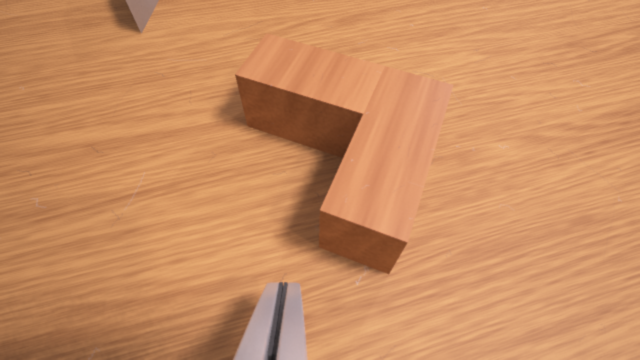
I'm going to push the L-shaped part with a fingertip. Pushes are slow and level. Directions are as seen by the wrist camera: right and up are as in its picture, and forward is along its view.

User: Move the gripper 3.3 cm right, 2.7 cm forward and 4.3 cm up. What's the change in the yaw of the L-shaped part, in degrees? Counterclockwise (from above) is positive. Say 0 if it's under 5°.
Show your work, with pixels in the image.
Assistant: The push goes from (283, 287) to (374, 155).
In the image, it goes mostly up.
The center of mass is at (352, 134). Projected to the push's height, it's at (353, 121).
The push's line passes right of the center of mass.
Pushing up, right of the center of mass, turns it counterclockwise.
Answer: 18

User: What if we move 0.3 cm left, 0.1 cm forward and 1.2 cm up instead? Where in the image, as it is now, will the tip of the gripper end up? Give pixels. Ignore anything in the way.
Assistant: (276, 249)

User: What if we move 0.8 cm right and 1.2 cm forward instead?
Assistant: (309, 277)
